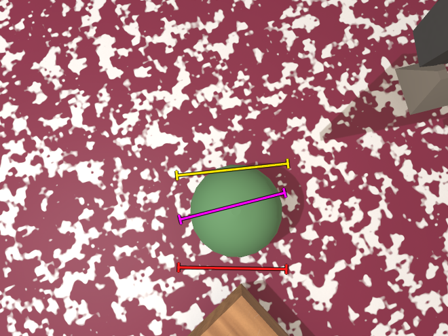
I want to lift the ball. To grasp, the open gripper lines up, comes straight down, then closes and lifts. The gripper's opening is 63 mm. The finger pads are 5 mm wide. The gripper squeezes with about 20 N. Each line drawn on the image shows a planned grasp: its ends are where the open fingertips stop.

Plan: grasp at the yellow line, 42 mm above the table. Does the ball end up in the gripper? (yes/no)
no
